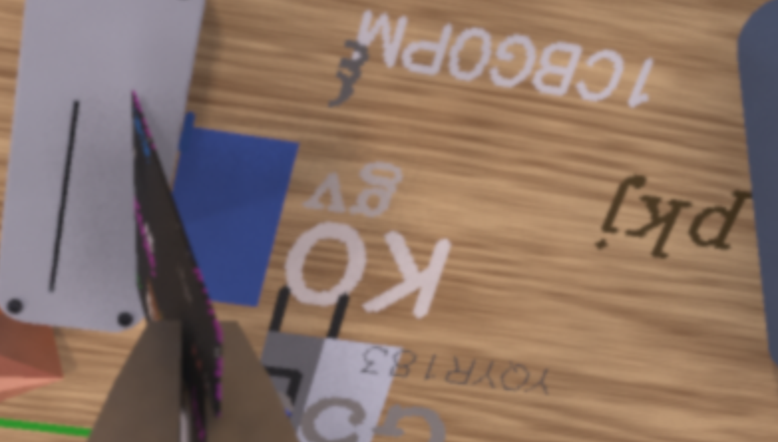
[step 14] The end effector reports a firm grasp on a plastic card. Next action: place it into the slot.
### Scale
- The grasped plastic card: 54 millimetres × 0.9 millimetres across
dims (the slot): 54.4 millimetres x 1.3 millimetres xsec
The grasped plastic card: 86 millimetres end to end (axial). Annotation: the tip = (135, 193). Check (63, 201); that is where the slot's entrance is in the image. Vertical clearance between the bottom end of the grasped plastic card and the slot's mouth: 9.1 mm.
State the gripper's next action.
Swing the plastic card's rear end 9° left, pivoting on its tip. Twist it 10° clockwise, as seen from its rear end. Shift the plastic card 17 mm left and 9 mm away from the camera. Then guide it straight in.
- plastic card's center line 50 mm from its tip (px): (175, 326)
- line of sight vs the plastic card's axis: 32°
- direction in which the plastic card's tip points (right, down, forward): [-0.20, -0.49, 0.85]
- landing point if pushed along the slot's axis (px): (136, 176)
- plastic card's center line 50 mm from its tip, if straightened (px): (134, 318)
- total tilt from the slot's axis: 10°
